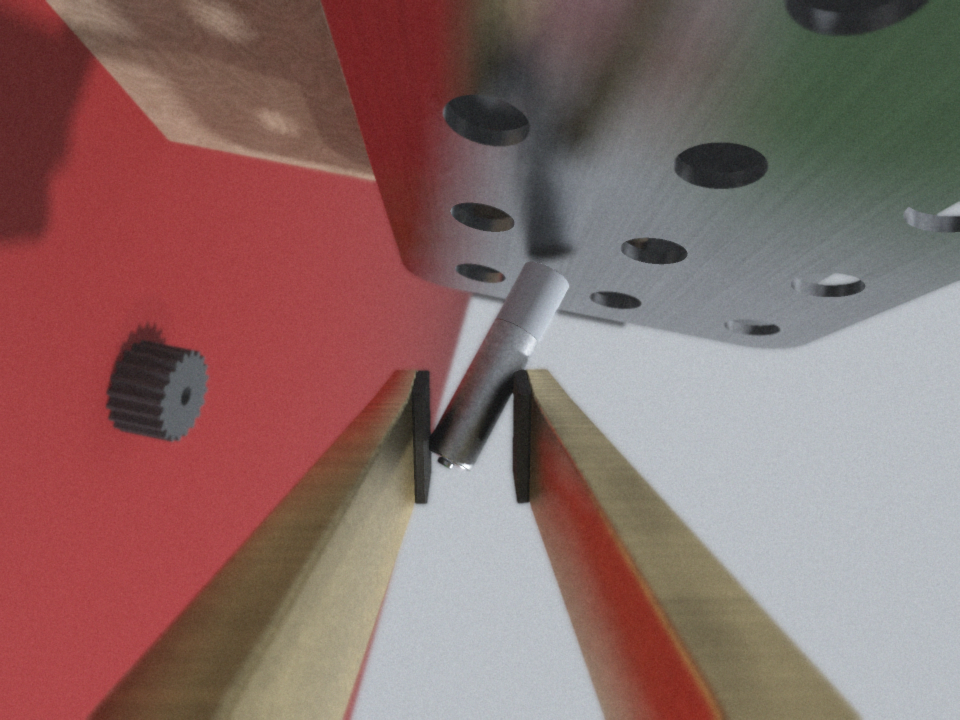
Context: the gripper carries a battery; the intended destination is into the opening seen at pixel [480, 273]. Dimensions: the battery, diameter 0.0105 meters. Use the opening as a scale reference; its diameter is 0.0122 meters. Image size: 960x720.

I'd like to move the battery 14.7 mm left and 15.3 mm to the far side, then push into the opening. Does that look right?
No. Swing the battery's rear end 17° right, pivoting on its tip. Then make that move, and push it straight in.
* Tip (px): (547, 274)
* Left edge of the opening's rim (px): (455, 268)
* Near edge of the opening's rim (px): (480, 265)
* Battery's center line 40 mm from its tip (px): (456, 442)
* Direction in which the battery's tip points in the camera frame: [0.47, -0.86, 0.19]
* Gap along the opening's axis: 2.4 mm
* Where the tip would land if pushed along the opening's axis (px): (549, 264)
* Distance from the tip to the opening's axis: 21.2 mm
